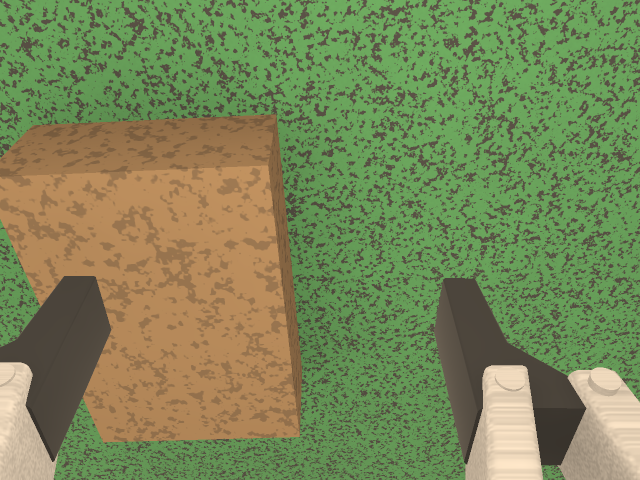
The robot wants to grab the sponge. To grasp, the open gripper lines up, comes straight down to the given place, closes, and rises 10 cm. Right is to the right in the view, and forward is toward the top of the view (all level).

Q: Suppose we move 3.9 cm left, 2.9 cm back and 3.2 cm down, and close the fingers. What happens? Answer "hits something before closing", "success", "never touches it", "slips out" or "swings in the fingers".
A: hits something before closing
